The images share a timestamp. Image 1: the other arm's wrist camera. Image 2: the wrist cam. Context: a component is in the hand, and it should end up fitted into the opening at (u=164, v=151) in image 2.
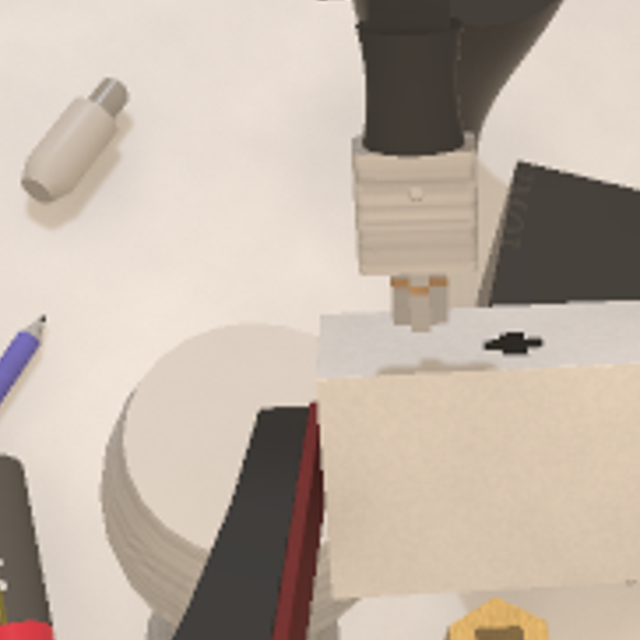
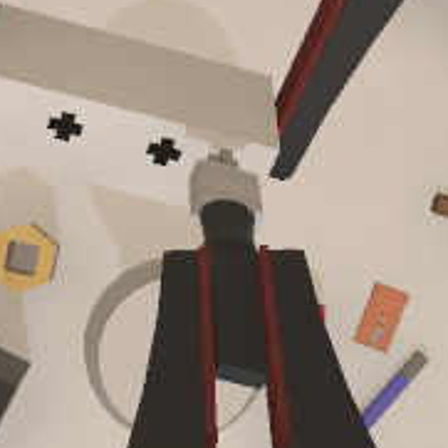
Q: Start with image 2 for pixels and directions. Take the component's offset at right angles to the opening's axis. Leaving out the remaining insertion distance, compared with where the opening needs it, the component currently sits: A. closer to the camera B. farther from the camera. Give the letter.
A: A

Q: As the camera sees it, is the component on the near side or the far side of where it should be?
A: the near side

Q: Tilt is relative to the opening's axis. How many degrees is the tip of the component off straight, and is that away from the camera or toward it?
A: 4°, away from the camera

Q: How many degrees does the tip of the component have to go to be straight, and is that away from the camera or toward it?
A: 4°, toward the camera

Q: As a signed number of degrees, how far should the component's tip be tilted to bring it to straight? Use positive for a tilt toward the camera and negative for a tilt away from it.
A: +4°

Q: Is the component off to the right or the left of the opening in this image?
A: The right

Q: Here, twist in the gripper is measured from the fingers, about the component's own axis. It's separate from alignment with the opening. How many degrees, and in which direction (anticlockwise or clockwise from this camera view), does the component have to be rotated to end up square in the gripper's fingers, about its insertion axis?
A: 19°, anticlockwise
